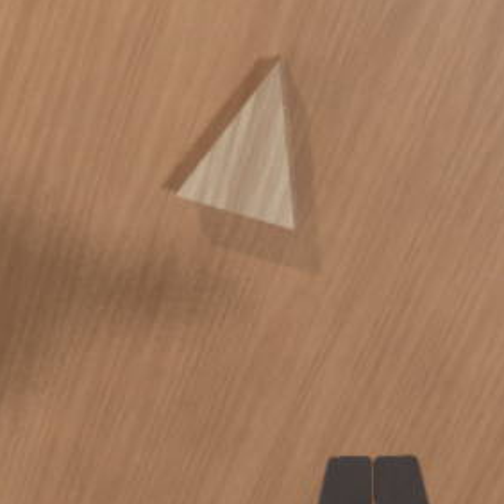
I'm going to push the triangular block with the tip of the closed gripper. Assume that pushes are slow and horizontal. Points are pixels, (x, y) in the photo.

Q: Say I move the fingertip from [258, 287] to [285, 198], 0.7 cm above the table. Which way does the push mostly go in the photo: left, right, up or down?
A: up

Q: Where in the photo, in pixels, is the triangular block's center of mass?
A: [252, 157]

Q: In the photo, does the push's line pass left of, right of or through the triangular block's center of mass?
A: Right of it

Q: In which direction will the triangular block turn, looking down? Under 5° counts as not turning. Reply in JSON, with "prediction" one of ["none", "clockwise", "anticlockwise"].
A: {"prediction": "anticlockwise"}
